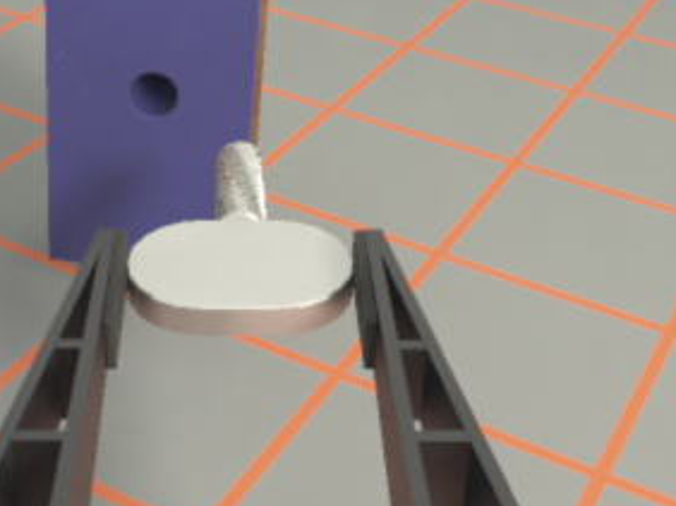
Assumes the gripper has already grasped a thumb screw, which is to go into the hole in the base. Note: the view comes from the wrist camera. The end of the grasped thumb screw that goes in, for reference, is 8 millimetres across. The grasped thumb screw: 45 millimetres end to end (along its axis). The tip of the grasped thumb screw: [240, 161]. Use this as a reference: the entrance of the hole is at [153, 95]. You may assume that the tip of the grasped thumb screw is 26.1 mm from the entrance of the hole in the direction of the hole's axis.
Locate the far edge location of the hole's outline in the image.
[150, 117]

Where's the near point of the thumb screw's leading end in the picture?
[243, 141]

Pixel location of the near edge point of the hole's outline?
[156, 73]

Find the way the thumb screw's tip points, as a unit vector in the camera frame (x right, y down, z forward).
[0.01, -0.51, 0.86]

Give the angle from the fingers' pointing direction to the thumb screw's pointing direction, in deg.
0°

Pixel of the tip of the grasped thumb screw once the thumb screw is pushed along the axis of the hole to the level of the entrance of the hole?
[246, 93]

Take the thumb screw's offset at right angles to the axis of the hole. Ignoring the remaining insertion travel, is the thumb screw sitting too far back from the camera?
No.

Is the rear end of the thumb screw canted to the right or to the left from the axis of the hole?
Right

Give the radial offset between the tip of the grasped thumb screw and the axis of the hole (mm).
17 mm
